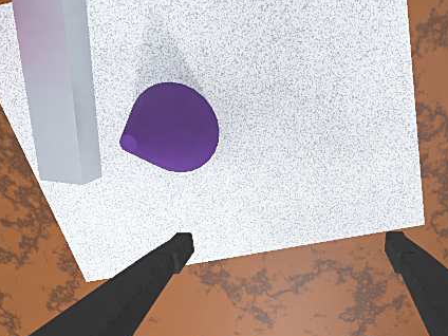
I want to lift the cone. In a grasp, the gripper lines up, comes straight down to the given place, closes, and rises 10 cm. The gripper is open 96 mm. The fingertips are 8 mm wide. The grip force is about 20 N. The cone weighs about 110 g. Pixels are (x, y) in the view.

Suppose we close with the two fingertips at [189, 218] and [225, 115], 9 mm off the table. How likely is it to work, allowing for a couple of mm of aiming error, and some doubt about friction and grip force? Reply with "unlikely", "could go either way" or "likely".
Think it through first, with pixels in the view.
Way in: clear.
The fingers overlap it by 1 mm from their tips.
They only catch its edge, so the first finger pushes it aside.
Answer: unlikely
